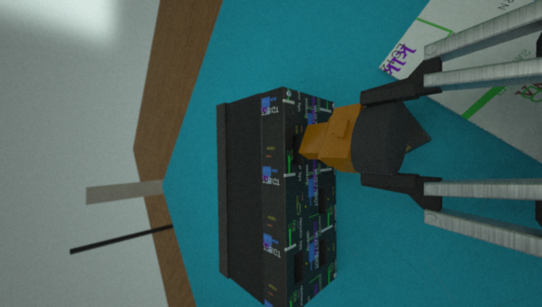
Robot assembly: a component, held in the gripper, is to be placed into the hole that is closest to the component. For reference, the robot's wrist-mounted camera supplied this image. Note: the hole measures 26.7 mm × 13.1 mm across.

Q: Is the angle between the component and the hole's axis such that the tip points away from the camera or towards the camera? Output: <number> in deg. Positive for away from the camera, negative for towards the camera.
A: 5.8
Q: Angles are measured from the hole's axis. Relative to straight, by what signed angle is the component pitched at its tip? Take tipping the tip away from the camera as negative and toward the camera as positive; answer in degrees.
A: -5.8°
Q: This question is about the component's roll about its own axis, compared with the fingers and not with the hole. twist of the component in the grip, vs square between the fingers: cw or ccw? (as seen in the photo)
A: cw
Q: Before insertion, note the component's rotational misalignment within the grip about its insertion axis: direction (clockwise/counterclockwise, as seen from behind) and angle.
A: Clockwise, 26.0°
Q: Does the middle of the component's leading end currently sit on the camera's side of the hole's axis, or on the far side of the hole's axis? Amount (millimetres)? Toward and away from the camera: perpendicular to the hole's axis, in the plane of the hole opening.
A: camera's side, 1 mm
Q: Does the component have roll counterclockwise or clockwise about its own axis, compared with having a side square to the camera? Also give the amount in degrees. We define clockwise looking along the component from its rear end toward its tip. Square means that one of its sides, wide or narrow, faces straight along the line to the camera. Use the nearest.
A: clockwise, 28.9°
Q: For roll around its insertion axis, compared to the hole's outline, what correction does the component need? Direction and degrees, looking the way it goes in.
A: Counterclockwise 26.0°
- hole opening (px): (297, 149)
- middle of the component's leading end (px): (307, 142)
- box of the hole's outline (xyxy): [293, 134, 302, 164]
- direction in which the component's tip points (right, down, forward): [-0.62, 0.00, 0.79]
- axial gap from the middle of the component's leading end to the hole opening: 11 mm
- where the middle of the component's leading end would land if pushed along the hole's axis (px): (297, 142)
